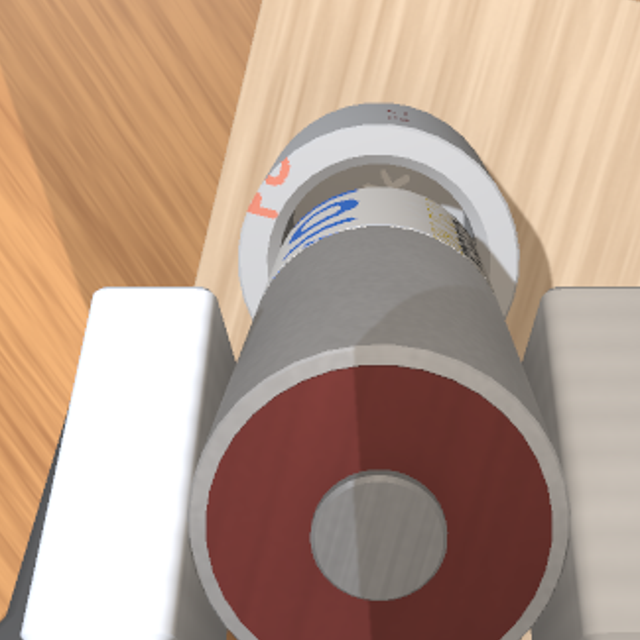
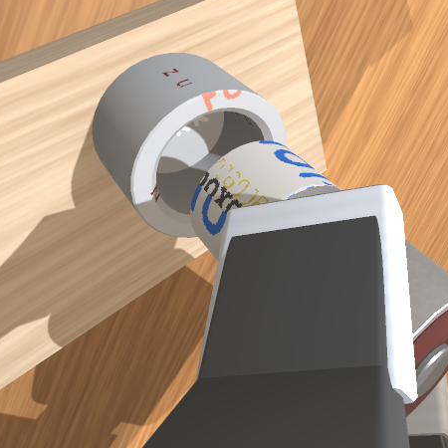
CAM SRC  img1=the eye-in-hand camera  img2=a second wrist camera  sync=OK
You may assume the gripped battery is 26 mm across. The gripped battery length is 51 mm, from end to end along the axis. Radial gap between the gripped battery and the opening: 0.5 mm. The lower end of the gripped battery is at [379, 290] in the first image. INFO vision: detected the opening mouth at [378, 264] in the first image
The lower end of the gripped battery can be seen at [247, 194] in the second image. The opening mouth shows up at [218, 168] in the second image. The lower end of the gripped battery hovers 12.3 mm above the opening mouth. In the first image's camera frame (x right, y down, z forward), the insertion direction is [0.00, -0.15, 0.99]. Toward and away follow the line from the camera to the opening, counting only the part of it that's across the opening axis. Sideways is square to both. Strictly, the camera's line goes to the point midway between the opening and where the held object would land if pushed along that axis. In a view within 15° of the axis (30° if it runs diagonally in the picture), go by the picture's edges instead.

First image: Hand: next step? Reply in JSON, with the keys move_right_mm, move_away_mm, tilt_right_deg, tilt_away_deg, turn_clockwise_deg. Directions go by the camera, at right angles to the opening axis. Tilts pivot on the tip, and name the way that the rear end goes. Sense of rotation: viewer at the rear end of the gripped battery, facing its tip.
{"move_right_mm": 0.0, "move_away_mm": 0.4, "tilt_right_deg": 0, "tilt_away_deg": 0, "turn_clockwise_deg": 0}
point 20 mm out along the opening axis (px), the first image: [378, 316]
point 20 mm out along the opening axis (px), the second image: [266, 215]
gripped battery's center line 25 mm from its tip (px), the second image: [320, 265]
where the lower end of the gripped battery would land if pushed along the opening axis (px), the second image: [219, 167]
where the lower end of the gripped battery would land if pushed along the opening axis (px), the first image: [379, 261]
